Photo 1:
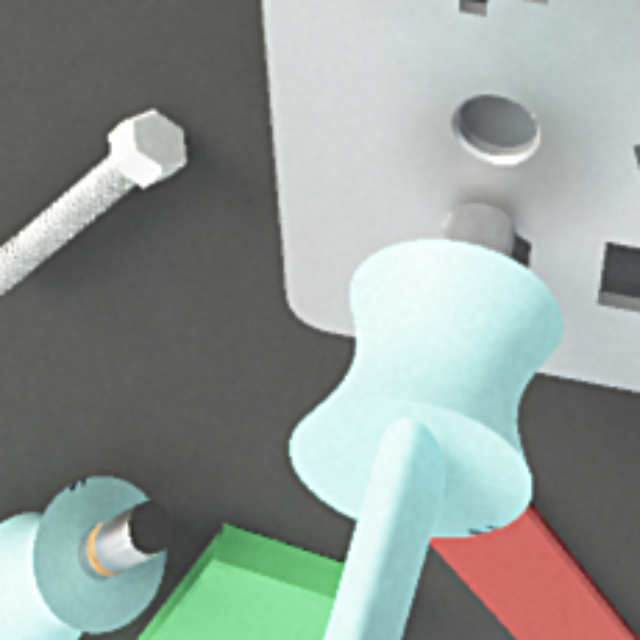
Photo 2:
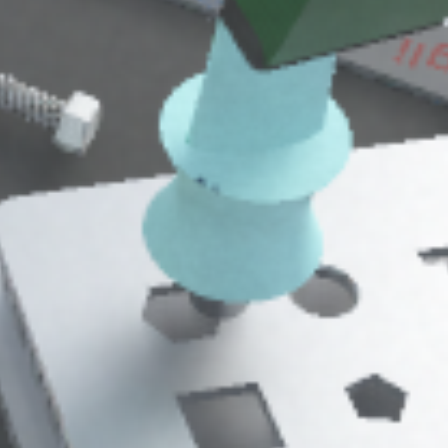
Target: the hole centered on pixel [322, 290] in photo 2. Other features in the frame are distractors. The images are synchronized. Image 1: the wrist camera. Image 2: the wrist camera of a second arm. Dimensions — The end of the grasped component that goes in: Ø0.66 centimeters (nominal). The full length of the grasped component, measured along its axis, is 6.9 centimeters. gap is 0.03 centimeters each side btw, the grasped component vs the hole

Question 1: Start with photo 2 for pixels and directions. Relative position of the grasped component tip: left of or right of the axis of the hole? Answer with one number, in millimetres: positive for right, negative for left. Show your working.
Tip at (218, 296), hole at (322, 290)
Gap along the axis ≈ 0.7 mm
Pushed straight in, it lands at (217, 301)
Its miss has a component of 99.3 px left
Scale that way ≈ 9.57 px/mm
Offset = 99.3 / 9.57 = 10.4 mm
So: -10.4
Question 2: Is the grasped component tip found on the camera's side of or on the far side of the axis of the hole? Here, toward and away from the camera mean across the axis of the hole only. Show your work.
Photo 2: tip at (218, 296), hole at (322, 290)
Photo 1: tip at (481, 226), hole at (495, 129)
Let g be the gap along the axis, d the offset away from photo 2's camera, and s the offset to the right in photo 2
s ≈ -10.4 mm
In photo 2 it looks -3.4 mm out along the axis: 0.71 g + 0.7 d + 0.02 s = -3.4
In photo 1 it looks 1.8 mm across the axis (right is positive): -0.95 d + 0.31 s = 1.8
Solving: g = 0.7 mm, d = -5.3 mm
So: Camera's side
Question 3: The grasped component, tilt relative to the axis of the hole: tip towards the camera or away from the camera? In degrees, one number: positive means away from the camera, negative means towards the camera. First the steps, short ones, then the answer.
If it were straight, the grasped component would be seen about 44° from end-on
It's seen about 42° from end-on
Its back end leans 44 - 42 = 2° towards the camera, so its tip points away from the camera
So: +2
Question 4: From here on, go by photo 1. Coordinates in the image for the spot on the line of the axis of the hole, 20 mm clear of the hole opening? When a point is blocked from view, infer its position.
(428, 313)
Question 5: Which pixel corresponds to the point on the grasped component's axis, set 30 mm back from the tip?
(389, 546)
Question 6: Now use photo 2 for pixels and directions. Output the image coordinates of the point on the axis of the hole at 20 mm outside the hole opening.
(362, 151)
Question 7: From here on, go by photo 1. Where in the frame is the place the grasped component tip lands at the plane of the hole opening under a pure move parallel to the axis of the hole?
(483, 221)
